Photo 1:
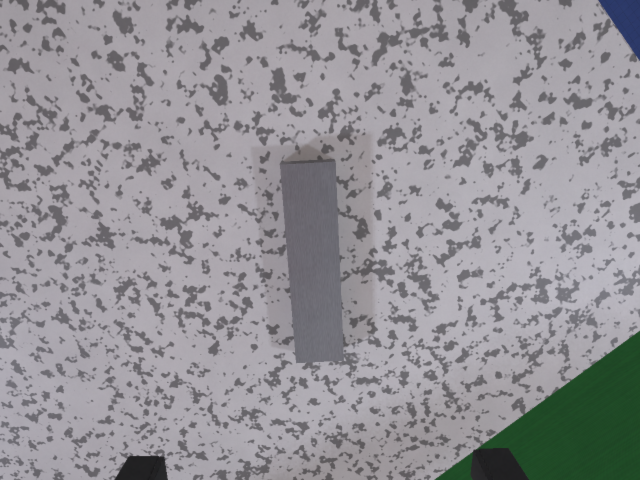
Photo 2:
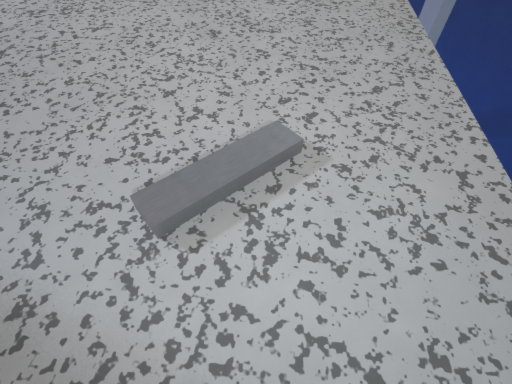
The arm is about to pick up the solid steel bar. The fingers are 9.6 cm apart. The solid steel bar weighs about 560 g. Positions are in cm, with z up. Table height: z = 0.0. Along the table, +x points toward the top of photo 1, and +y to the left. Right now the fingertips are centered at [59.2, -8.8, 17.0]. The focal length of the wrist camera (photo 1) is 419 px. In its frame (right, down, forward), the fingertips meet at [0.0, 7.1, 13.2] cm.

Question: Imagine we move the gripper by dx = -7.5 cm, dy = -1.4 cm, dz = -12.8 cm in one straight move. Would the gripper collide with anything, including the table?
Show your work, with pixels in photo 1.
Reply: Path of the gripper's tip: [319, 465] to [338, 397]
Height above the table: 17.0 cm to 4.2 cm
Nothing is in the way.
Answer: No

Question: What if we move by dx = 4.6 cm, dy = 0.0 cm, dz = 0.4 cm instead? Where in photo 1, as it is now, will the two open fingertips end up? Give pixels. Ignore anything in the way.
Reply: [143, 345] and [494, 338]

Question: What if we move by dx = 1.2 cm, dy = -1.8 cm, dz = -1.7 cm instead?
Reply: [232, 399] and [509, 394]

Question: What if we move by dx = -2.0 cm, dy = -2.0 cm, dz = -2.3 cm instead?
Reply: [246, 461] and [497, 455]
